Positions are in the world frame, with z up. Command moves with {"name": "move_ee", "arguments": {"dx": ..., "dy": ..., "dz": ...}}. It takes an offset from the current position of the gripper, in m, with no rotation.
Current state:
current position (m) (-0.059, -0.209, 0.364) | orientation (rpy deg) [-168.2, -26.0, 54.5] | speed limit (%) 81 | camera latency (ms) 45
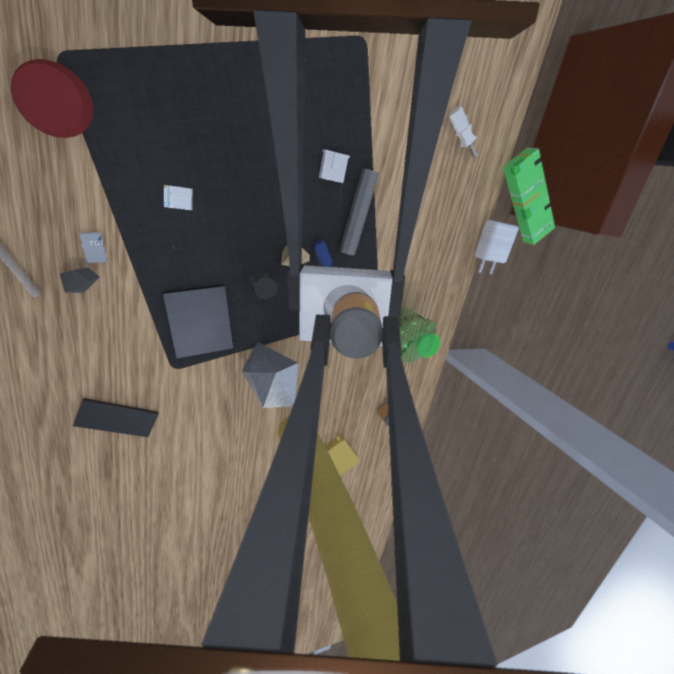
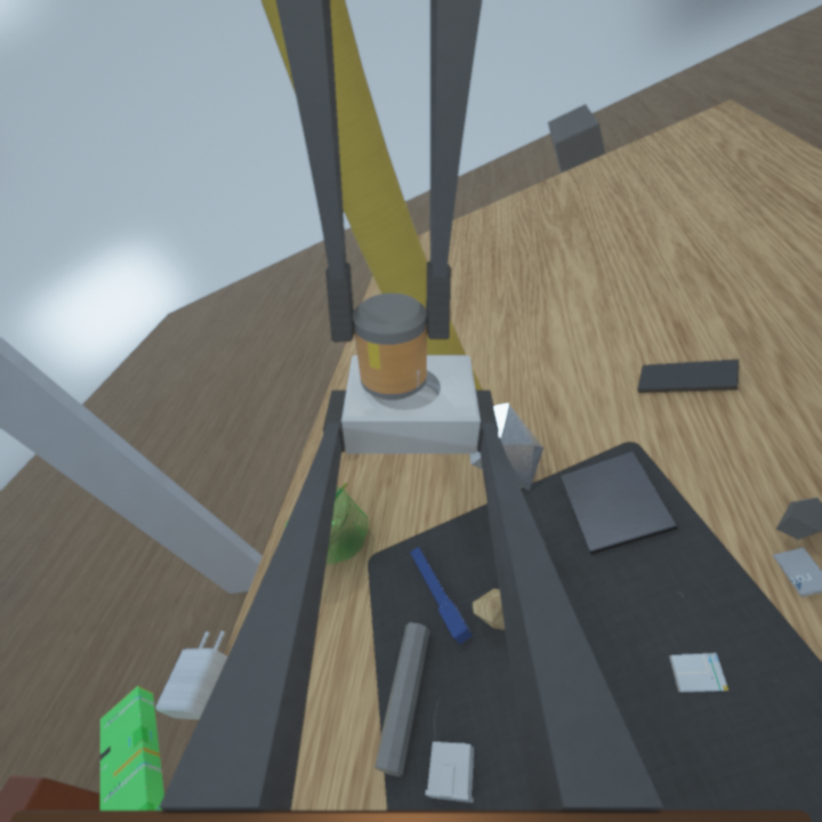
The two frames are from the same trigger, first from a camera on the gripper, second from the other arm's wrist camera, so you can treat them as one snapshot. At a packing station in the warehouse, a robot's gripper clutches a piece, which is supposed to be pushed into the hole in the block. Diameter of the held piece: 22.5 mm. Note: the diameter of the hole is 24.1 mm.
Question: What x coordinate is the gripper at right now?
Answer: -0.059

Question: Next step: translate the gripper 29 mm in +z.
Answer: {"name": "move_ee", "arguments": {"dx": 0.000, "dy": 0.000, "dz": 0.029}}

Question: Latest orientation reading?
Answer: [-168.2, -26.0, 54.5]
